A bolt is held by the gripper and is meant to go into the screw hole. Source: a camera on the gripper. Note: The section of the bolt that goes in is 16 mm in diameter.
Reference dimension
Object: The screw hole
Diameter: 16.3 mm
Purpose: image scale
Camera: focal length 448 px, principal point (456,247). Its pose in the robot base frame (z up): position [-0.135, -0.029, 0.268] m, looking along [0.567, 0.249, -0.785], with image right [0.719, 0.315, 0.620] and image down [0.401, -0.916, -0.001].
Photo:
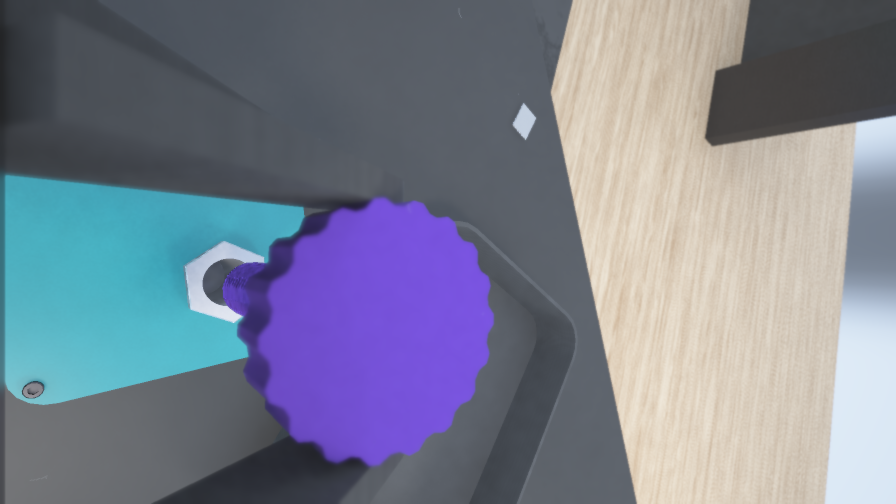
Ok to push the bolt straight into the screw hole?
Yes. It's lined up and straight, so guide it straight in.
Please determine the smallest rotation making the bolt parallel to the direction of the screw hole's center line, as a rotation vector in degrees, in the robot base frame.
[0, 0, 0]
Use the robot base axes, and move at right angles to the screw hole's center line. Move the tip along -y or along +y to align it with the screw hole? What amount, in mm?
0.1 mm +y
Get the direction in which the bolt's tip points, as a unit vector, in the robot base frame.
[0.00, 0.00, -1.00]
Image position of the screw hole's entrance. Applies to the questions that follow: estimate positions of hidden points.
(229,282)
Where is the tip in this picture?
(251,288)
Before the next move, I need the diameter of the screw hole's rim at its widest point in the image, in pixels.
53
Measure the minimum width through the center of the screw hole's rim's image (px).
47
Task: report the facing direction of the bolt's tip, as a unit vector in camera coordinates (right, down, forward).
[-0.62, 0.00, 0.79]
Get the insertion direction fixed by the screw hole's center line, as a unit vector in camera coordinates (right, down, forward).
[-0.62, 0.00, 0.78]
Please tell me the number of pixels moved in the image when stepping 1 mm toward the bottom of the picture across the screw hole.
2.9
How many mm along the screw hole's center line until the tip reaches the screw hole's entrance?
Unclear when looking along the axis: probably 22 to 40 mm. A side view would help.
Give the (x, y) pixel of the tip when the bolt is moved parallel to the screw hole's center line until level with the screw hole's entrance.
(229,282)
